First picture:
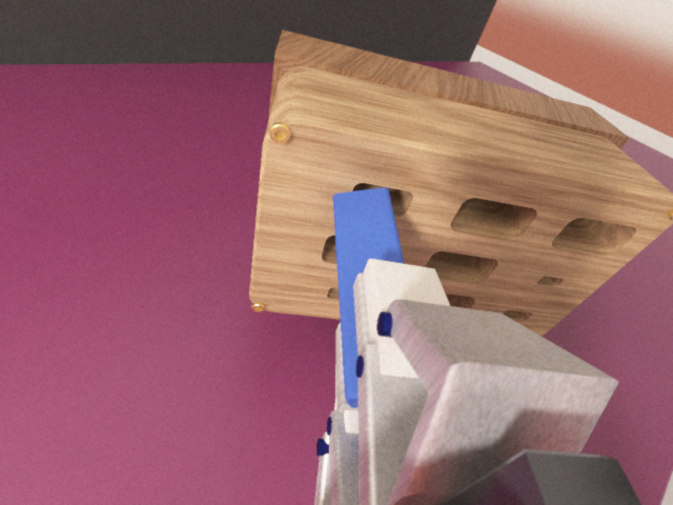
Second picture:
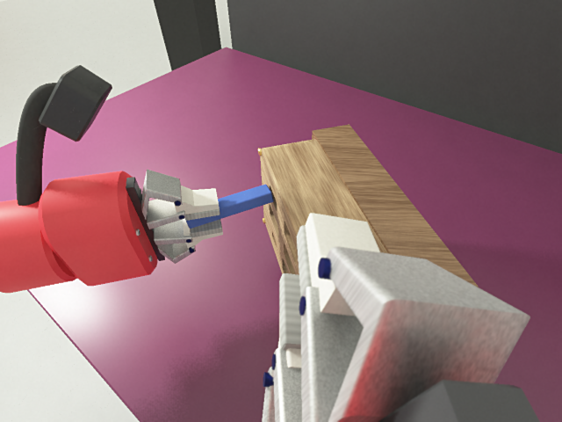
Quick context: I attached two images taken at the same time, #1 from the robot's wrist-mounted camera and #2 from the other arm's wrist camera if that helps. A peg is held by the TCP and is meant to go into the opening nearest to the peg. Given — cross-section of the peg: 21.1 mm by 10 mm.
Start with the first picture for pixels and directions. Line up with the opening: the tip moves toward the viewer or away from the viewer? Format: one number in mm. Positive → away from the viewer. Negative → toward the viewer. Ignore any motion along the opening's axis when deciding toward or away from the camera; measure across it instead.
3.0
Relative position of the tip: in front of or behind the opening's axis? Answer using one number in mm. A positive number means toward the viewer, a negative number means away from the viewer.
3.0
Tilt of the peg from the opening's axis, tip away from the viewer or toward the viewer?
toward
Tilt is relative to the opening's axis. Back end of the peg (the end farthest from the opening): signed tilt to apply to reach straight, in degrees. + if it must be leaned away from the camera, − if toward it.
-6°
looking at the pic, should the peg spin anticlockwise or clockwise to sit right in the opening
clockwise
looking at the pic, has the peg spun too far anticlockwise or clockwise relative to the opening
anticlockwise
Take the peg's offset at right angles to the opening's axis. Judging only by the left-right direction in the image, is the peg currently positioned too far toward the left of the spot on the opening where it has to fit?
Yes
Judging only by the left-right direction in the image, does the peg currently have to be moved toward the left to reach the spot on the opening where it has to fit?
No
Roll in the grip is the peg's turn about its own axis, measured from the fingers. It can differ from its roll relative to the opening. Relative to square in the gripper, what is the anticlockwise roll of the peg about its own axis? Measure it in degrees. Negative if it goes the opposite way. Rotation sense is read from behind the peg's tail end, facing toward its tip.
20
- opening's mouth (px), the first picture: (380, 200)
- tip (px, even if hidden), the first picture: (361, 198)
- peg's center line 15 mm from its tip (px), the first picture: (365, 227)
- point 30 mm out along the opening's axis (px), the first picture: (391, 255)
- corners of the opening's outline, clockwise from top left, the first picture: (355, 181), (415, 192), (404, 217), (347, 208)
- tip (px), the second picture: (270, 192)
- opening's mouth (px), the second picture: (273, 198)
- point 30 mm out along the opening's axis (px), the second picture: (239, 205)
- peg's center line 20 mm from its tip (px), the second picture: (248, 199)
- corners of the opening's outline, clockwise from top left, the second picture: (269, 183), (277, 203), (277, 213), (269, 194)
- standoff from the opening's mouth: 0.7 mm
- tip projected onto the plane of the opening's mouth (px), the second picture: (270, 192)
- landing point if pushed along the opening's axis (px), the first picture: (361, 197)
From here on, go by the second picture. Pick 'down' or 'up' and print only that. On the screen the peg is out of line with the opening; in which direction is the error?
up
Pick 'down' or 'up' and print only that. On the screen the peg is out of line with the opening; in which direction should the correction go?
down
